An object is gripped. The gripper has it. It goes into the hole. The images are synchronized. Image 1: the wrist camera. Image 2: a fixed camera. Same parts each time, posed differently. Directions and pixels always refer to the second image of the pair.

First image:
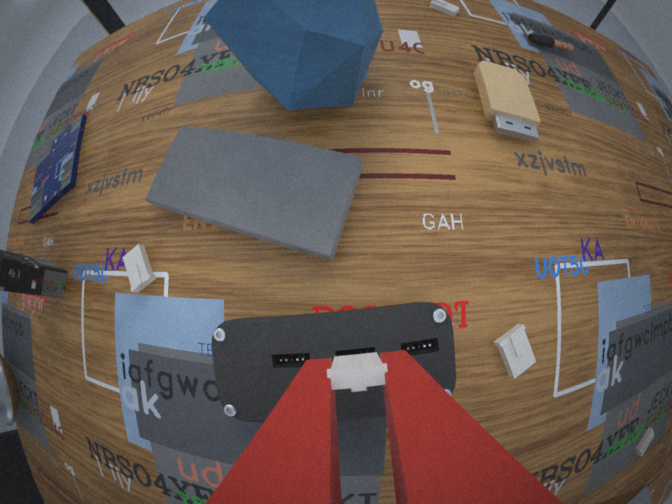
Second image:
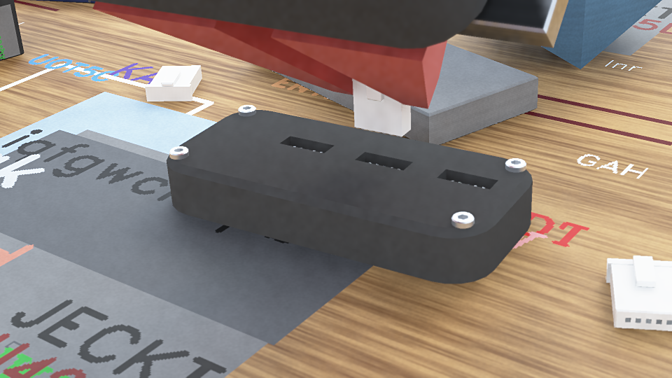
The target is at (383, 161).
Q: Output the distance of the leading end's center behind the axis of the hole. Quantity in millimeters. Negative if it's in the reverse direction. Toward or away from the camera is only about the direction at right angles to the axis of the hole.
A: 0.0

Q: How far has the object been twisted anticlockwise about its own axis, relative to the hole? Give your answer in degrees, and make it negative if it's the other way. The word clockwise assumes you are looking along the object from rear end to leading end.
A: 0

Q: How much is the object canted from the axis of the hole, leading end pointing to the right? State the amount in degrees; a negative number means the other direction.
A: 0

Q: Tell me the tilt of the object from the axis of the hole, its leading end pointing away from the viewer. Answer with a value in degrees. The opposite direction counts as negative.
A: 0

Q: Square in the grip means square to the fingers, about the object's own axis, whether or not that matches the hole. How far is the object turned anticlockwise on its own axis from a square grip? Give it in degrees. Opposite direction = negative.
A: 0
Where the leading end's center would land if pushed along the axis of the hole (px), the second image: (383, 161)
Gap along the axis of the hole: 8.5 mm

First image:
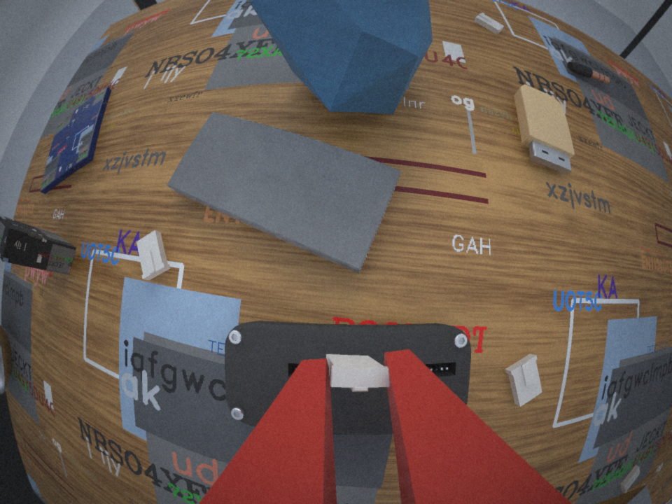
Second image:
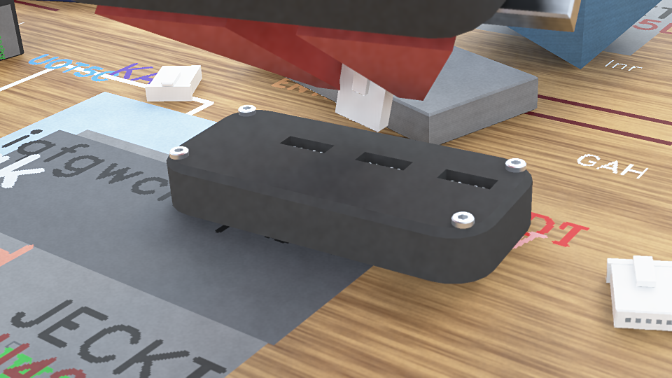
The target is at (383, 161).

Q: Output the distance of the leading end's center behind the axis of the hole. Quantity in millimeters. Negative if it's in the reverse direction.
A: 9.3

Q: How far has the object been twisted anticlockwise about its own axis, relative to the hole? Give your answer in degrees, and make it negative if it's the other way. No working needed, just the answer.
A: -3

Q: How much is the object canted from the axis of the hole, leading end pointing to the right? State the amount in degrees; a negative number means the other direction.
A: -10

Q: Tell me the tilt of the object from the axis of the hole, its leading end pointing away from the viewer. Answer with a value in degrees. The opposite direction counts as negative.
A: 6

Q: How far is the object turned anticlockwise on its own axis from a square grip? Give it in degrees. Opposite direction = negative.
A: -10
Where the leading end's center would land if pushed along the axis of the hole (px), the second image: (362, 145)
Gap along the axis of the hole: 7.1 mm

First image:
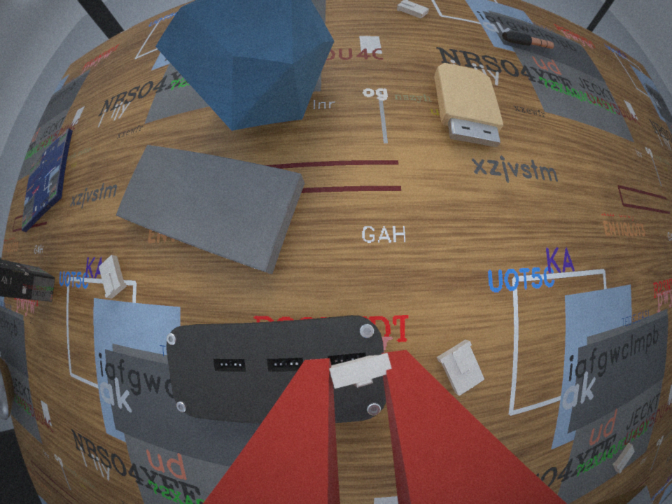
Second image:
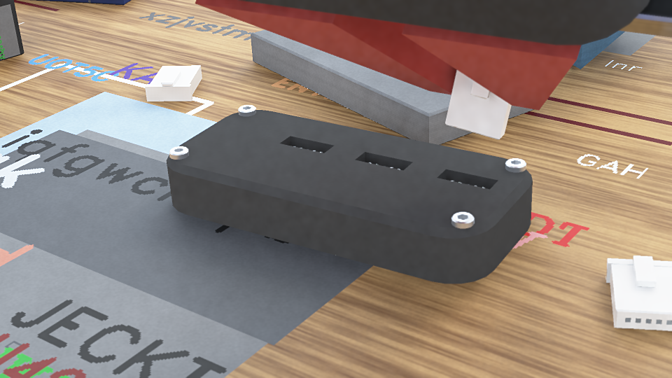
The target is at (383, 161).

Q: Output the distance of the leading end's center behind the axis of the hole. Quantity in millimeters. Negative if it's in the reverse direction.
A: -10.5

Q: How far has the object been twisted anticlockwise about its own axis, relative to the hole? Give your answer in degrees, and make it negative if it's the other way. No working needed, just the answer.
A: 8

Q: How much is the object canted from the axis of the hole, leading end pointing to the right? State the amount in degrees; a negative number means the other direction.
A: -12

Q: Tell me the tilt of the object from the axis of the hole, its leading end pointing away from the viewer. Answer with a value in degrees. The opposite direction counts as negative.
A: -6

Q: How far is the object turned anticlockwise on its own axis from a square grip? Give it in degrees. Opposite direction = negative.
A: 9
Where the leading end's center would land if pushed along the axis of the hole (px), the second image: (473, 179)
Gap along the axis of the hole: 12.7 mm
